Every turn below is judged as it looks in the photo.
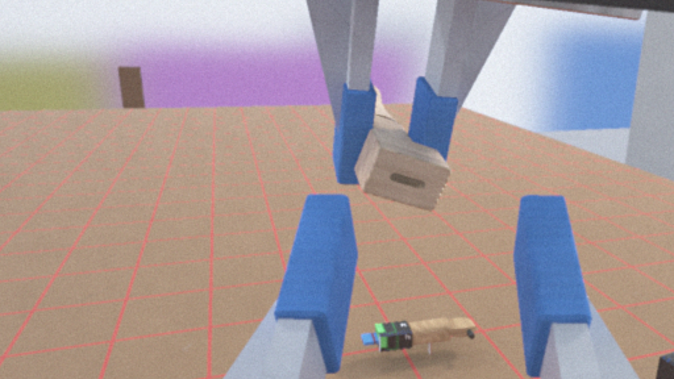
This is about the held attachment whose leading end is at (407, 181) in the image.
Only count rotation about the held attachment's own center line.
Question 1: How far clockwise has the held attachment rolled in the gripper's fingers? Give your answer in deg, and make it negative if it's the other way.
16
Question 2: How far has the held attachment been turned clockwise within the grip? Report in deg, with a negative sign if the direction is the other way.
16
